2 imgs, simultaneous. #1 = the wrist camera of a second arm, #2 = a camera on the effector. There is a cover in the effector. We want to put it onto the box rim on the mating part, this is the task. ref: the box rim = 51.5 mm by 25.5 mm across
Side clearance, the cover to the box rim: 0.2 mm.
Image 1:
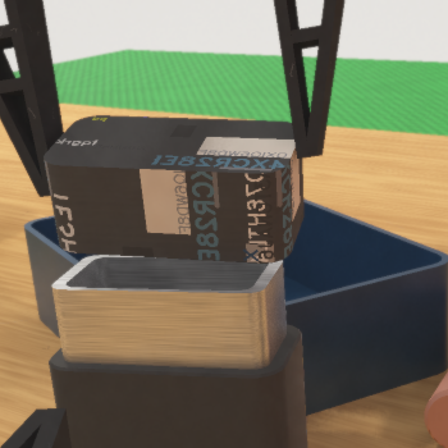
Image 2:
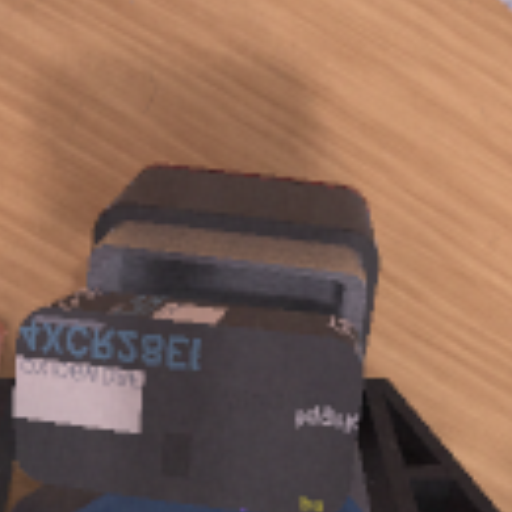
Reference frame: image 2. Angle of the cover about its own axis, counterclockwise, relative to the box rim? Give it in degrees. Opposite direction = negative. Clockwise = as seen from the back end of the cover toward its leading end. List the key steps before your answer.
Across its leading end, its midline runs from [54, 365] to [357, 401]
Matched to the box rim, that would run from [55, 361] to [356, 406]
So it's rolled about 2° counterclockwise
Final answer: 2

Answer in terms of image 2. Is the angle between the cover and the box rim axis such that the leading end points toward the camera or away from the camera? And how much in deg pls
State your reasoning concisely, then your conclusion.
Leading end at [202, 383]
20 mm back along its center line: [183, 411]
If it were straight, that would be at [188, 432]
The difference has a component of 18.2 px toward the camera
At about 5.53 px/mm, that's 18.2 / 5.53 = 3.3 mm
Its back end leans asin(3.3 / 20) = 9° that way, so its leading end points away from the camera
Final answer: away, 9°

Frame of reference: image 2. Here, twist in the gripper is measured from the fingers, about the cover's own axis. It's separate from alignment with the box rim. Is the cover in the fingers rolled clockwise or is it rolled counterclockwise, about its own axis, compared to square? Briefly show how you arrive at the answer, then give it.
Across its leading end, its midline runs from [54, 365] to [357, 401]
Square in the fingers, that would run from [54, 377] to [358, 389]
So it's rolled about 5° clockwise
Final answer: clockwise

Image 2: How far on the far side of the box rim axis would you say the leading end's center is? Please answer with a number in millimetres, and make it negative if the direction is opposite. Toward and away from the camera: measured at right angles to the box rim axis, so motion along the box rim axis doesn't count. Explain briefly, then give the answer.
Image 2: leading end at [202, 383], box rim at [221, 324]
Image 1: leading end at [183, 229], box rim at [168, 272]
Let g be the gap along the axis, d the offset away from image 2's camera, and s the offset to the right in image 2
s ≈ -0.3 mm
In image 2 it looks 11.2 mm out along the axis: 0.35 g + 0.94 d = 11.2
In image 1 it looks 10.1 mm out along the axis: 0.95 g + 0.27 d + 0.15 s = 10.1
Solving: g = 8.2 mm, d = 8.9 mm
Final answer: 8.9

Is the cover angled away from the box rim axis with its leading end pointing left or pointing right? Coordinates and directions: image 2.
right
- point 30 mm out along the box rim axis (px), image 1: [155, 146]
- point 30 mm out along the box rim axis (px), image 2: [203, 389]
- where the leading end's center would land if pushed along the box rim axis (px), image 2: [207, 366]
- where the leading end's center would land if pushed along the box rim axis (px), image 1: [187, 261]
